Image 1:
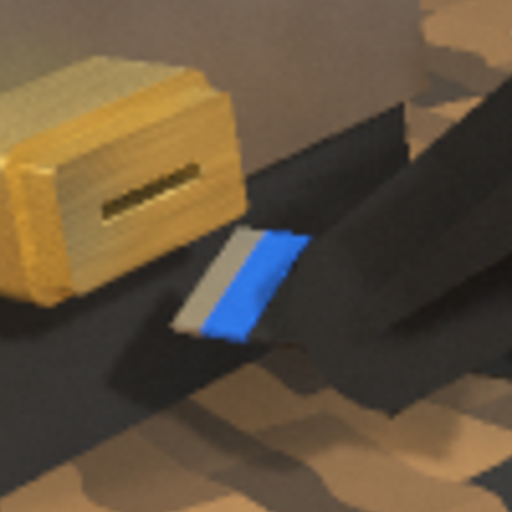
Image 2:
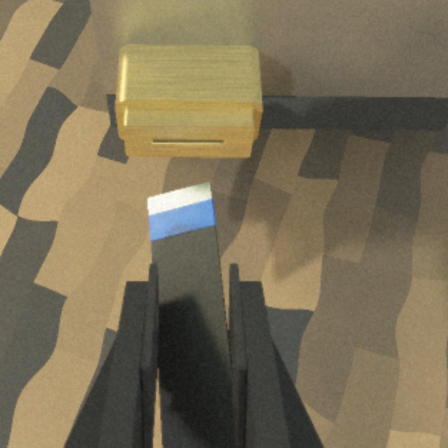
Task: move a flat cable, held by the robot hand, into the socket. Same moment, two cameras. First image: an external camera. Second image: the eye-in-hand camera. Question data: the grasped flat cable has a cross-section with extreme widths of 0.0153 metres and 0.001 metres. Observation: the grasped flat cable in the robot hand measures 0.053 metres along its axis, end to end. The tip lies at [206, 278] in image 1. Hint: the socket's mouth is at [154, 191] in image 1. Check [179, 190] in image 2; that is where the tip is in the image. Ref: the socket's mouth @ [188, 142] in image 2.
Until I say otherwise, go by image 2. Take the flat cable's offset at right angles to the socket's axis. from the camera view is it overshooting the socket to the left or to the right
to the left

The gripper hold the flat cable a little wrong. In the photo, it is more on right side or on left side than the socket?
Left side

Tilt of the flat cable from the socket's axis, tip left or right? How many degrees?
Left, 5°

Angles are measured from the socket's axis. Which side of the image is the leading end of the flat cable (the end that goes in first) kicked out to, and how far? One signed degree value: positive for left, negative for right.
5°
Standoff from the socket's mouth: 8 mm

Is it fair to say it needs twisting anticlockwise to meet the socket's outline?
No

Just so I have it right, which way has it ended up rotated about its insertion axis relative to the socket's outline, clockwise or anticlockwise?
Anticlockwise
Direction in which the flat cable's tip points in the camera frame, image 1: [-0.86, -0.21, 0.46]

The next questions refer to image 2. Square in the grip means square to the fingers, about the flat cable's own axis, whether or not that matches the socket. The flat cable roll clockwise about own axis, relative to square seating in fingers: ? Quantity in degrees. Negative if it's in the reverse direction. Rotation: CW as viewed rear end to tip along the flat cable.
-23

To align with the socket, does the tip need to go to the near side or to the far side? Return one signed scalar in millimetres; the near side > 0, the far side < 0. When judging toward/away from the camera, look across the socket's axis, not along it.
8

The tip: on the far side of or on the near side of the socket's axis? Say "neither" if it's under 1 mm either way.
Far side
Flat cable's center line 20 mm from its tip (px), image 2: [186, 279]
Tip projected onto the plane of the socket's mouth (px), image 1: [154, 269]
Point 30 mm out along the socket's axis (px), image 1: [361, 225]
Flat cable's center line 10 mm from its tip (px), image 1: [279, 288]
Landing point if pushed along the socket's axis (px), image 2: [179, 159]

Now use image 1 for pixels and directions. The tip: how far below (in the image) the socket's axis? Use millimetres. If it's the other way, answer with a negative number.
8

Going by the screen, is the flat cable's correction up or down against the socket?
The correction is up on the screen.
